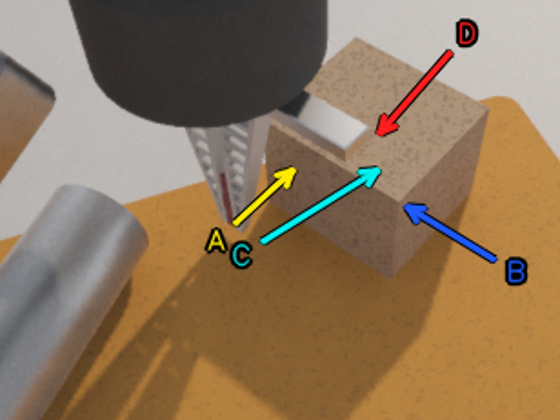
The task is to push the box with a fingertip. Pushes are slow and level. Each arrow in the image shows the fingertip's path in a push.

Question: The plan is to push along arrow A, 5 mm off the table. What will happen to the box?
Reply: It slides, and turns clockwise by about 15° (seen from above).
